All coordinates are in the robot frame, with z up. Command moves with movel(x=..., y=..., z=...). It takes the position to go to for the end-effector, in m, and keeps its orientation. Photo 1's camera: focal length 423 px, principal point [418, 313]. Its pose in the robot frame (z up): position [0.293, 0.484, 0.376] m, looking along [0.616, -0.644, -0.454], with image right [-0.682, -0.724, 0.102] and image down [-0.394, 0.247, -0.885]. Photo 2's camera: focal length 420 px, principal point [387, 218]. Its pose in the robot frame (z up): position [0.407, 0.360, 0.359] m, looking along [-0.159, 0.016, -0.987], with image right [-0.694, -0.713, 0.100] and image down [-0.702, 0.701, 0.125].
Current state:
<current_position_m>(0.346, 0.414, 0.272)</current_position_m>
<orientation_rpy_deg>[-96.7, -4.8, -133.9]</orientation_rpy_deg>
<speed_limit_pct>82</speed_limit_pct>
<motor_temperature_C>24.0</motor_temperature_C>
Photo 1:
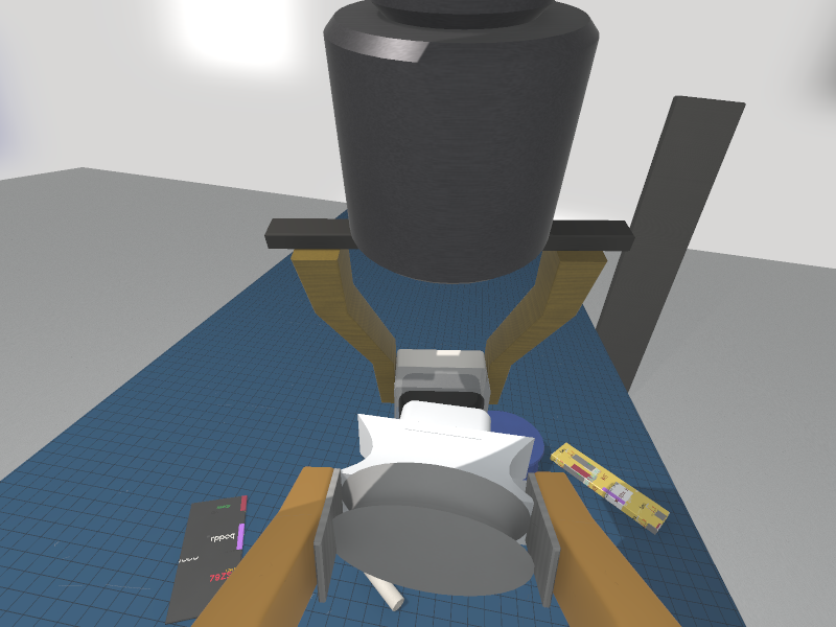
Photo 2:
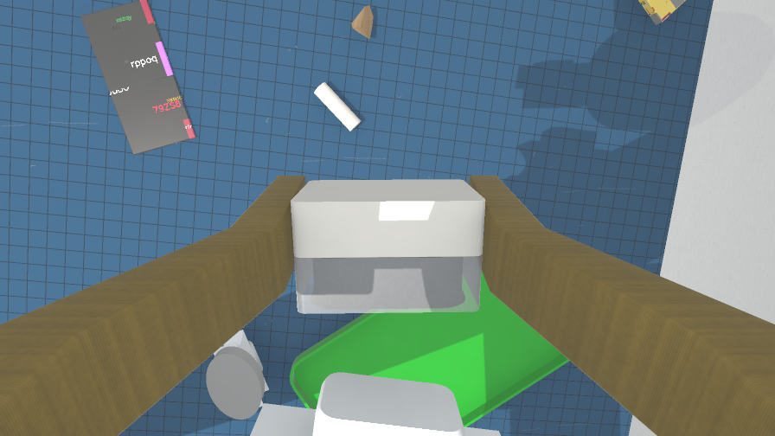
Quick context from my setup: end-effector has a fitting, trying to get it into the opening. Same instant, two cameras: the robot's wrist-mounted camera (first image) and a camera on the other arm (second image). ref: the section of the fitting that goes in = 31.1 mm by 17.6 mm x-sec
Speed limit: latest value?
82%
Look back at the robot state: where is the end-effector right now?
(0.346, 0.414, 0.272)
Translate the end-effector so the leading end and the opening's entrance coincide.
movel(x=0.361, y=0.399, z=0.260)
